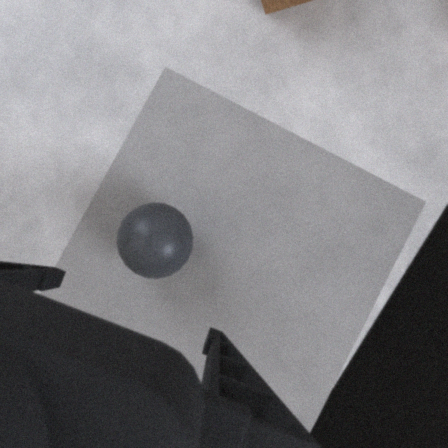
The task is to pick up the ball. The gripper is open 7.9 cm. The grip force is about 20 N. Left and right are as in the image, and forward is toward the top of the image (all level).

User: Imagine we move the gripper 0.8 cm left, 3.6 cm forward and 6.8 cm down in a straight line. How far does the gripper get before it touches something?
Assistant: All the way
